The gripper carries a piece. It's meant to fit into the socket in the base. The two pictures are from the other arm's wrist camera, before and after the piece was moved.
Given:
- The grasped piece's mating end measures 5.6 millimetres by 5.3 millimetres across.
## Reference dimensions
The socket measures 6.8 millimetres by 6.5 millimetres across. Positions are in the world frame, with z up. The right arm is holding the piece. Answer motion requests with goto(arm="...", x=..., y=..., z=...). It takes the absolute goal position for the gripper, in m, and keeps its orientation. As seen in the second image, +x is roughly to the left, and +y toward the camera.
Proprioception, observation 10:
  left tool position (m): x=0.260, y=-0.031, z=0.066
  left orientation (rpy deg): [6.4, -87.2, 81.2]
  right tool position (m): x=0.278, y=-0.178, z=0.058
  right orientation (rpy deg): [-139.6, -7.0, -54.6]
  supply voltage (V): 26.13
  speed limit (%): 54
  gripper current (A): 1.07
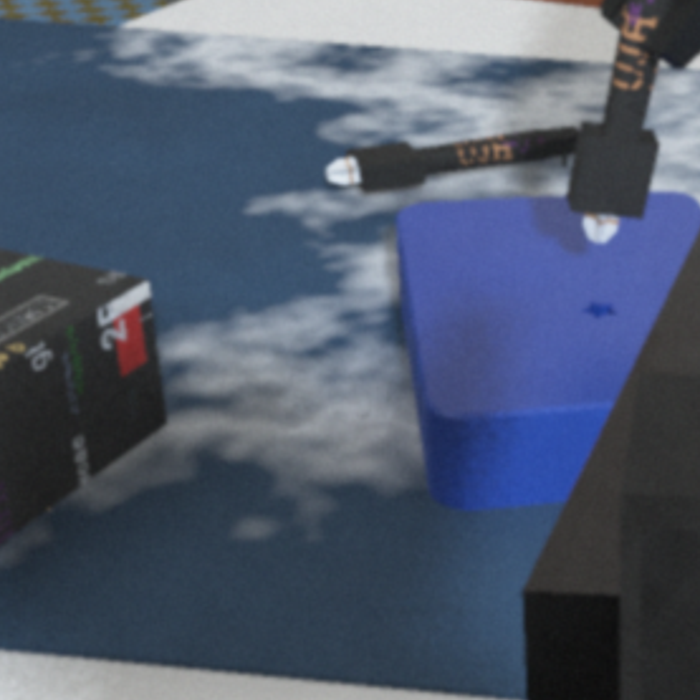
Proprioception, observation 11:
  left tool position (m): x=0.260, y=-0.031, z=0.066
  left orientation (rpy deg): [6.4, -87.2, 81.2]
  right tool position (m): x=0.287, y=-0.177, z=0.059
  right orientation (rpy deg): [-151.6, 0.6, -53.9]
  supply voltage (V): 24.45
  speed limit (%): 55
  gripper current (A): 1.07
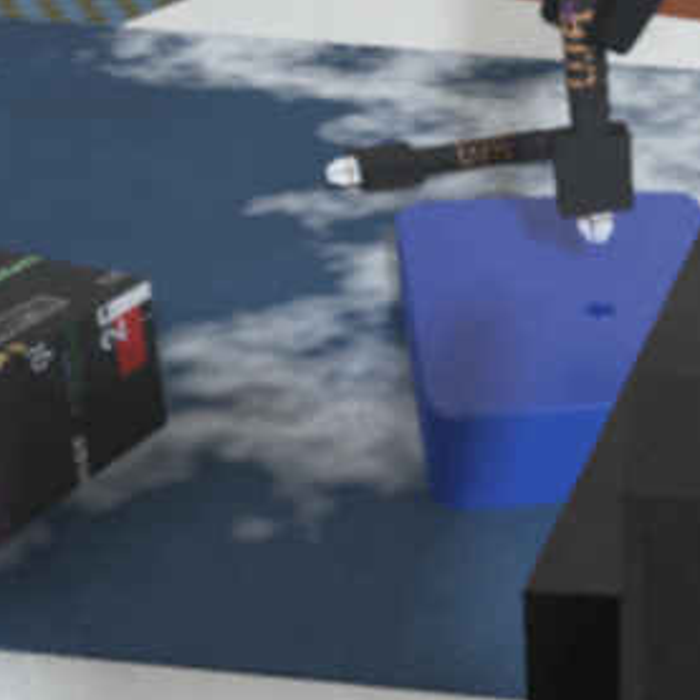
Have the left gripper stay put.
goto(arm="left", x=0.260, y=-0.031, z=0.066)
